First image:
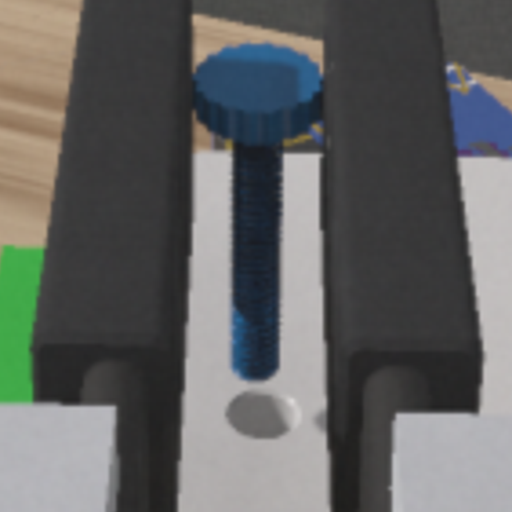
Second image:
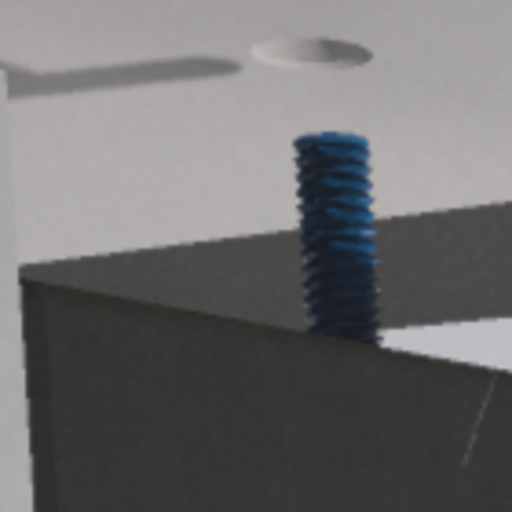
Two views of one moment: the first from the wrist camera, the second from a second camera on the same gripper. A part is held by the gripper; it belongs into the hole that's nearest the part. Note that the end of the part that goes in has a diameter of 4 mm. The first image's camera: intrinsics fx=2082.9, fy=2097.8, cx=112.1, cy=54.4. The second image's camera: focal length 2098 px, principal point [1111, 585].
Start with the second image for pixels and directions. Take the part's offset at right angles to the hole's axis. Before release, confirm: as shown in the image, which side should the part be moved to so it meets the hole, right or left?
Left

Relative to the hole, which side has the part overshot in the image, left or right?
Right
